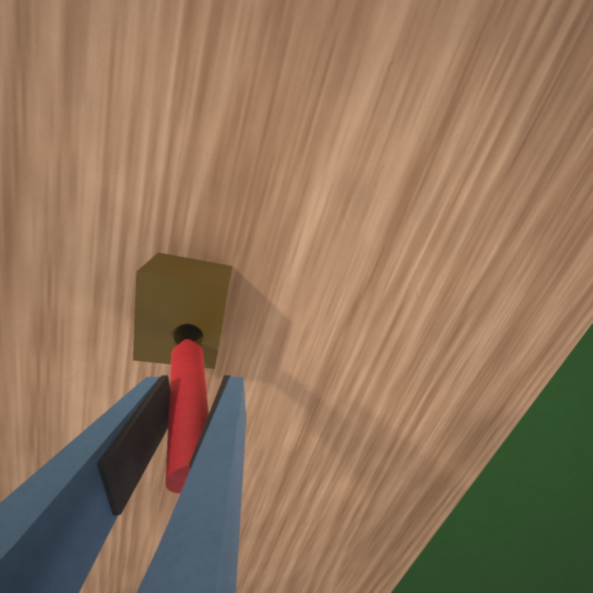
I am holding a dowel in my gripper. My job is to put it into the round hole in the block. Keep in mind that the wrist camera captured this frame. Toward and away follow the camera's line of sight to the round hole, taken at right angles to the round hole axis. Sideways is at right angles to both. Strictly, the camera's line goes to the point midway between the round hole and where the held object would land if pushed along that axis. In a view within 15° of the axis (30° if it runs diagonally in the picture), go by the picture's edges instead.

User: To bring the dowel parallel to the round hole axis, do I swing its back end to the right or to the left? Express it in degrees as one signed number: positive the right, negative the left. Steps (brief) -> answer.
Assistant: Tip at (187, 343)
50 mm back along its center line: (189, 450)
If it were straight, that would be at (150, 443)
The difference has a component of 40.7 px to the right
At about 3.75 px/mm, that's 40.7 / 3.75 = 10.9 mm
Its back end leans asin(10.9 / 50) = 13° that way, so its tip points to the left
Answer: -13
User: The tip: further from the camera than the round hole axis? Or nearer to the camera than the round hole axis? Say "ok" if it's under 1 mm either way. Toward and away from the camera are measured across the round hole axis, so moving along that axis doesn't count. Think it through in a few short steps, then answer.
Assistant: Tip at (187, 343), round hole at (188, 337)
Gap along the axis ≈ 3.4 mm
Pushed straight in, it lands at (188, 339)
Its miss has a component of 1.1 px further from the camera
Scale that way ≈ 1.99 px/mm
Offset = 1.1 / 1.99 = 0.6 mm
Answer: ok
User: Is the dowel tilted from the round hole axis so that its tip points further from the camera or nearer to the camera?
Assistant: Nearer
